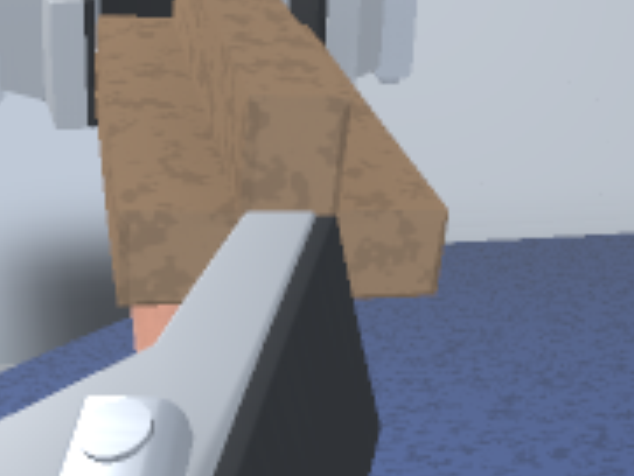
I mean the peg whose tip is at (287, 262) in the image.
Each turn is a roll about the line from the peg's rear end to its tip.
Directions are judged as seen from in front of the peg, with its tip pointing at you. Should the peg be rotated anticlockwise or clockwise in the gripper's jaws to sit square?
Anticlockwise
